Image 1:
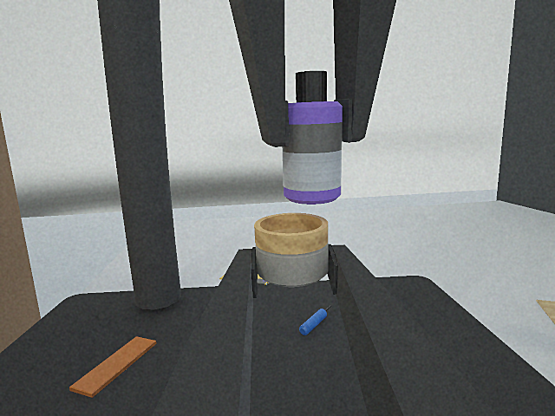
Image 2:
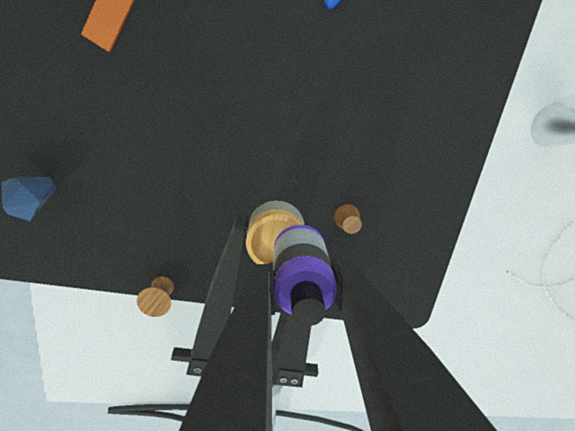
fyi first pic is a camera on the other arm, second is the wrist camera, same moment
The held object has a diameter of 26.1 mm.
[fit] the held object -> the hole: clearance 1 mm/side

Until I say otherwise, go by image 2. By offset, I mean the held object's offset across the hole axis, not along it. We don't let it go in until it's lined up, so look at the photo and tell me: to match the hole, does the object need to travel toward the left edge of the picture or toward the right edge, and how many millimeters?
Toward the left edge, 11.4 mm
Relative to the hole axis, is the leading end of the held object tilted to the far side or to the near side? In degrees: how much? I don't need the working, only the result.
Near side, 1°
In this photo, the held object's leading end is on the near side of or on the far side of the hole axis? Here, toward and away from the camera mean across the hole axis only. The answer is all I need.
Near side
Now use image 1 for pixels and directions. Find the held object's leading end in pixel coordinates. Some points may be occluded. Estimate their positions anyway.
(312, 198)
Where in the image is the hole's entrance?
(291, 223)
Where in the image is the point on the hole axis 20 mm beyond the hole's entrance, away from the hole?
(289, 179)
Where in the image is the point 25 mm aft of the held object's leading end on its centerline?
(311, 142)
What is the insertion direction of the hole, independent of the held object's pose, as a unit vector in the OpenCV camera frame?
[0.04, 0.96, 0.26]
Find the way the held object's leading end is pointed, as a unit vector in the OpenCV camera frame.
[0.04, 0.96, 0.27]
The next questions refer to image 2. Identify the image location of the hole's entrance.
(276, 243)
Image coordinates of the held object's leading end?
(298, 246)
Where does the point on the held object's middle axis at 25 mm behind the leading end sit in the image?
(302, 271)
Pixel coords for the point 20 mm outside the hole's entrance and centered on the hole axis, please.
(277, 261)
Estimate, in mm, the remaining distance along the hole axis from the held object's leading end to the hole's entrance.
9.9 mm
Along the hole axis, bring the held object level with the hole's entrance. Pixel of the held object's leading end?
(297, 237)
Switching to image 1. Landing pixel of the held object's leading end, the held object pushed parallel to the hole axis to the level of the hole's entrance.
(312, 218)
